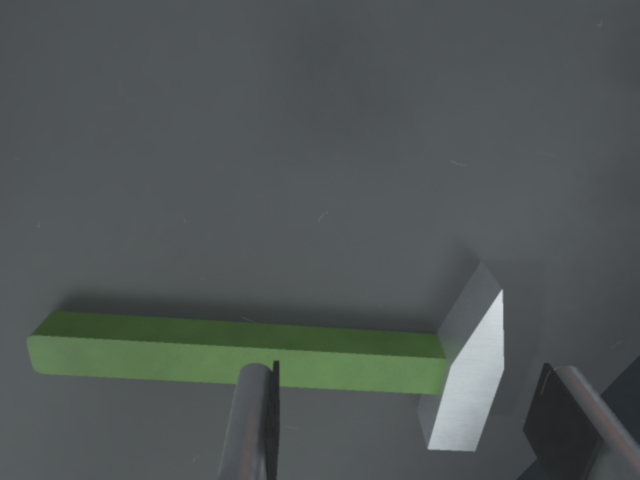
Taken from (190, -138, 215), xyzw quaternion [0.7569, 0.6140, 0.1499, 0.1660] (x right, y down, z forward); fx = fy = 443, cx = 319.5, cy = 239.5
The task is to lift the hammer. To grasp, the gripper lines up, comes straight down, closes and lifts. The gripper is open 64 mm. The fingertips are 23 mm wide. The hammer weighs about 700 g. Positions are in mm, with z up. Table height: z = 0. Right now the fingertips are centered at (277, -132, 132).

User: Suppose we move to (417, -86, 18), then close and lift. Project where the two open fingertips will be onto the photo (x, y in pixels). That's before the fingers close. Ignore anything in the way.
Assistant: (418, 408) and (521, 409)

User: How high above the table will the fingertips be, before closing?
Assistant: 18 mm

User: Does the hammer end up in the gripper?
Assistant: Yes

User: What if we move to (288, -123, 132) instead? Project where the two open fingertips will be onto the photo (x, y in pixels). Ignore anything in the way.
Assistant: (324, 420) and (567, 421)

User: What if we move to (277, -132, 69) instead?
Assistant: (289, 269) and (456, 271)

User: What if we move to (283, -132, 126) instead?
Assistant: (286, 393) and (521, 394)

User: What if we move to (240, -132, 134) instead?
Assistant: (237, 273) and (535, 278)

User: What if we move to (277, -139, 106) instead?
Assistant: (260, 335) and (469, 337)

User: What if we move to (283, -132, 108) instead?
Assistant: (289, 350) and (495, 352)
